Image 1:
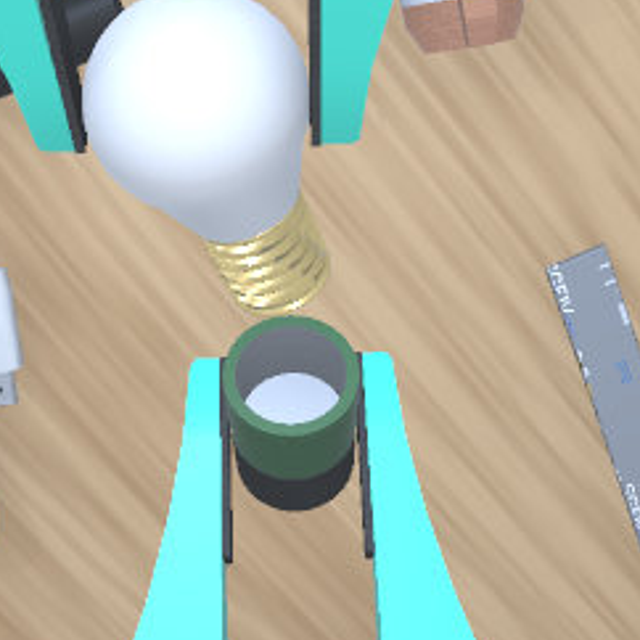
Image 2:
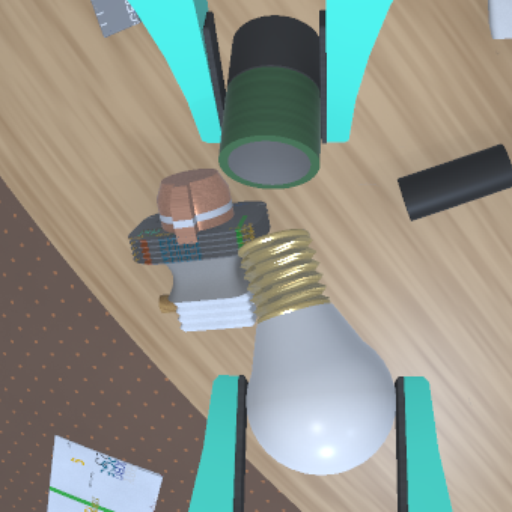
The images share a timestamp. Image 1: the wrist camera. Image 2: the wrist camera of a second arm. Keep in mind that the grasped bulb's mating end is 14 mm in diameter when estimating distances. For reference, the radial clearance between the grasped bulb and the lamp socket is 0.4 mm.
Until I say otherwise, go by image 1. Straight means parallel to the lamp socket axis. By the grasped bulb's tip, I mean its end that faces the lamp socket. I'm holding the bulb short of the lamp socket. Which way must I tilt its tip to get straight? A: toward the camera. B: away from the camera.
B

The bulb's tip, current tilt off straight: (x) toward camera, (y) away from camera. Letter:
x

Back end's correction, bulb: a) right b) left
a

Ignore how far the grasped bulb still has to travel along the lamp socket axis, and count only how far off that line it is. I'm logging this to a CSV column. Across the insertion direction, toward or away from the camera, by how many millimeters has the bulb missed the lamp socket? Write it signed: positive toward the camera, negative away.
-8

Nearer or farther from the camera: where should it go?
nearer
